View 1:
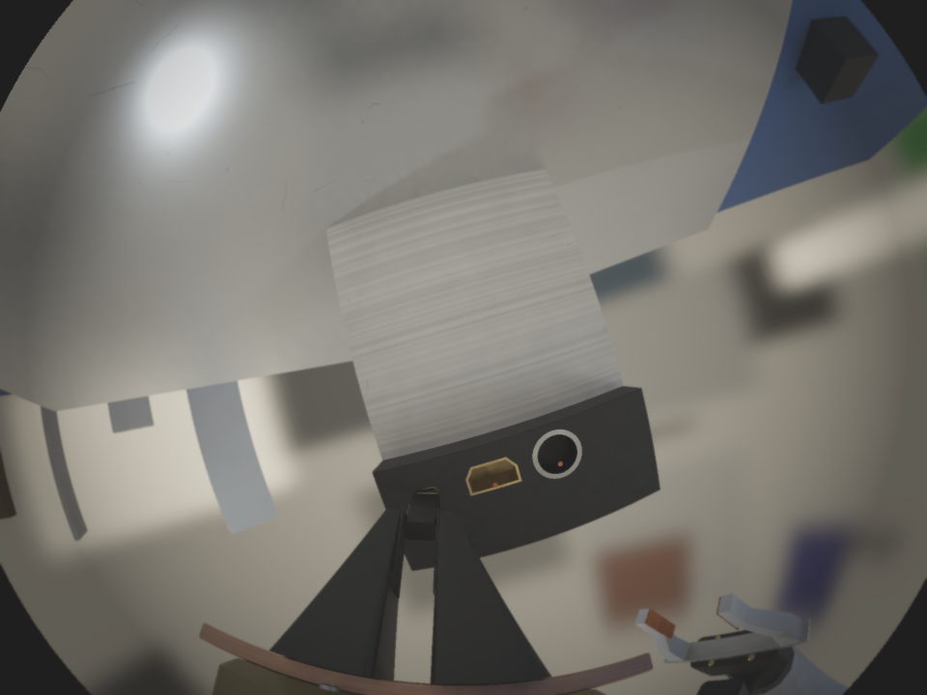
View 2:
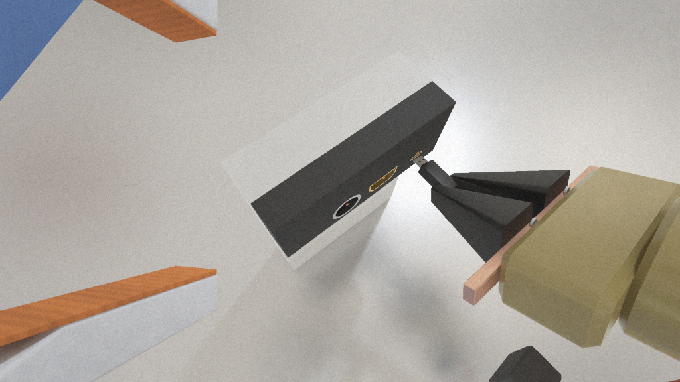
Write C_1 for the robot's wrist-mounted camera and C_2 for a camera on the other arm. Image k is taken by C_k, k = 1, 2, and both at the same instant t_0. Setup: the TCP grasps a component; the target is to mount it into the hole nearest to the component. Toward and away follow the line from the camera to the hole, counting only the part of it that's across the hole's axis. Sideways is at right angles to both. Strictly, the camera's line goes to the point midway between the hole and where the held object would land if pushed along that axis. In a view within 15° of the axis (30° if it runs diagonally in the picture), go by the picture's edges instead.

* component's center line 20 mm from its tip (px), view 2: (439, 180)
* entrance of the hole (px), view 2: (416, 155)
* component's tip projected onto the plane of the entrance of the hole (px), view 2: (415, 156)
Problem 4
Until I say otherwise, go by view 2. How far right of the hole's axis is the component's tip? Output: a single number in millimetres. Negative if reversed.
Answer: -0.5
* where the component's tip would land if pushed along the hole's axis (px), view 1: (428, 493)
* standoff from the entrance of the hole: 1.9 mm
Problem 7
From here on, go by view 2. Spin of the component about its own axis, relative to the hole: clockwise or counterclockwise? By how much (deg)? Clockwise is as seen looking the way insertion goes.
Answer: clockwise, 16°
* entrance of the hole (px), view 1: (426, 492)
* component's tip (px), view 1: (427, 494)
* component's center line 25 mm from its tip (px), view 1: (421, 524)
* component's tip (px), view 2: (417, 158)
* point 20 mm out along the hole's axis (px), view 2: (438, 178)
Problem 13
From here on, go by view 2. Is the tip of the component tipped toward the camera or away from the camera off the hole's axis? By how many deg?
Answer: away, 3°
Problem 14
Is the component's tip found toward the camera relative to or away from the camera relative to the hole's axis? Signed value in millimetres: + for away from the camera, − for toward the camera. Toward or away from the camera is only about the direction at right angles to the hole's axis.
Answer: -0.5
